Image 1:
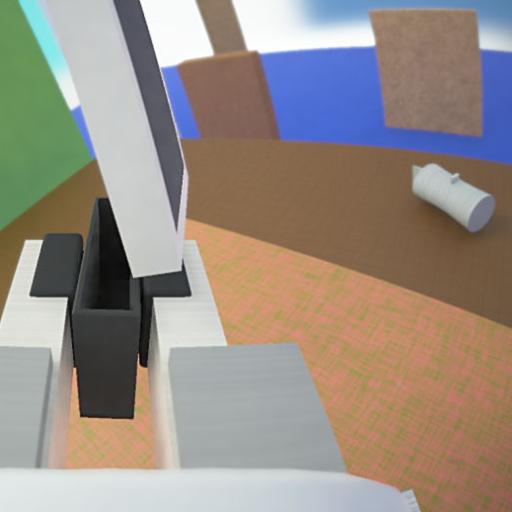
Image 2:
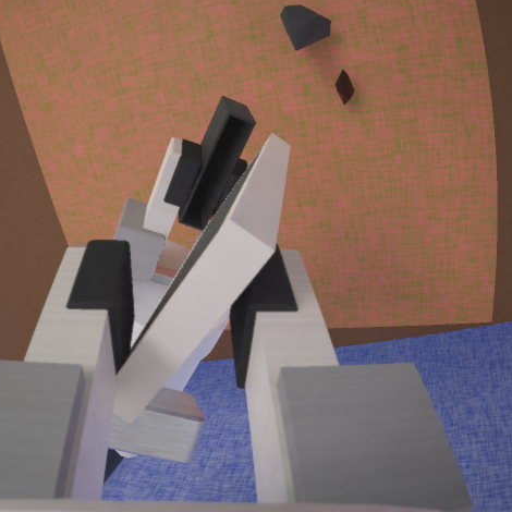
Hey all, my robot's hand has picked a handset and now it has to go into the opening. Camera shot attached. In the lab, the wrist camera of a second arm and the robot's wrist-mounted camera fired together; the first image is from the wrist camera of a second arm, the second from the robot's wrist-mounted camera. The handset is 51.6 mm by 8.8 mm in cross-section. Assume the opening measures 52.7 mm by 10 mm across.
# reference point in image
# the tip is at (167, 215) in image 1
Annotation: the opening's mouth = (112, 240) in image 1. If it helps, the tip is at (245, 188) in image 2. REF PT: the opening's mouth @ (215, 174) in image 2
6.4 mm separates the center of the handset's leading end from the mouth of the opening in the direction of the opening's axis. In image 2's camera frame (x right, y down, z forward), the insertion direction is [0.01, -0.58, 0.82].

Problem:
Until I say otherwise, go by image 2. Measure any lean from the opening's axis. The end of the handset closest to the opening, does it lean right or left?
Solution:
It leans right.
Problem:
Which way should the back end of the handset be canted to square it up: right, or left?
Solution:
It should be canted right.
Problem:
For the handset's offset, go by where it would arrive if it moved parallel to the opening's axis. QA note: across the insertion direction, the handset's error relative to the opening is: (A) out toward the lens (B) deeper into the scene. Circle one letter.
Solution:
B
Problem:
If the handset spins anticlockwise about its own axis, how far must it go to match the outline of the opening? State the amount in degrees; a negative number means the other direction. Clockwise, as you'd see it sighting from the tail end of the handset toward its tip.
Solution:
9
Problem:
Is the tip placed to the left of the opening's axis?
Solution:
No
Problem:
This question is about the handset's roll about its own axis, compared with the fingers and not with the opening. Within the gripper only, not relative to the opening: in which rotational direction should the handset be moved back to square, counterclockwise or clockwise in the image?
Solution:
Counterclockwise
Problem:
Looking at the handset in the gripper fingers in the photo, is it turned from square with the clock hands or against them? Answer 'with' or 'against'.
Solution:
with
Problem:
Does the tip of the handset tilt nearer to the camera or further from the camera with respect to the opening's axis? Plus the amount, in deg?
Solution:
Further, 12°
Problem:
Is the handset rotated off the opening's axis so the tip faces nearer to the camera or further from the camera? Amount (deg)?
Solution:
Further, 12°
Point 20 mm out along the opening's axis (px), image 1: (112, 159)
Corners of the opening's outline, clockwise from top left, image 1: (98, 198), (132, 198), (133, 310), (79, 308)
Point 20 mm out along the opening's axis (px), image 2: (218, 193)
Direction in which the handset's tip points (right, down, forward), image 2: [0.26, -0.43, 0.87]
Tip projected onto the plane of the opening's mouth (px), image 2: (244, 182)
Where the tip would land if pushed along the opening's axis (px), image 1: (165, 239)
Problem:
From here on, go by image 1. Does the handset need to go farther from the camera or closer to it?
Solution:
Closer to the camera, by 2 mm.
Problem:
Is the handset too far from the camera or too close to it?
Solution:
Too far from the camera, by 2 mm.
